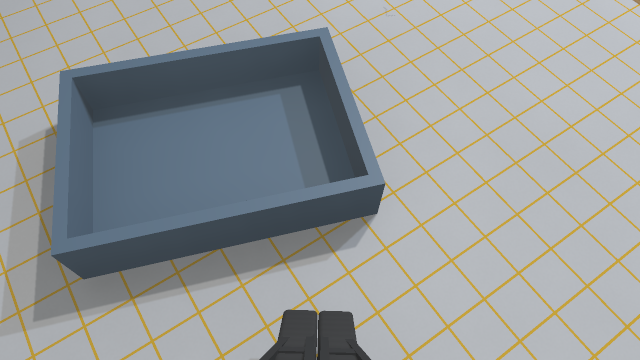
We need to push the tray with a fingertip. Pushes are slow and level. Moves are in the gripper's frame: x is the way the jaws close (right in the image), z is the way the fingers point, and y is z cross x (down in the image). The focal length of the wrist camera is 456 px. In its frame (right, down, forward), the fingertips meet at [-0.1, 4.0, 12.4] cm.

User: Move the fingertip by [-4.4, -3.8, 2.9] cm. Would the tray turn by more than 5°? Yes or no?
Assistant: Yes

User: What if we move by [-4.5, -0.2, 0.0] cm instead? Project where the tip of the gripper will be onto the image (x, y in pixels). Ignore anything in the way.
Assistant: [151, 314]

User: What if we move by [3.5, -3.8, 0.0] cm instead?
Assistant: [457, 191]

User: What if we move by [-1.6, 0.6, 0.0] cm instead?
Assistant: [259, 346]
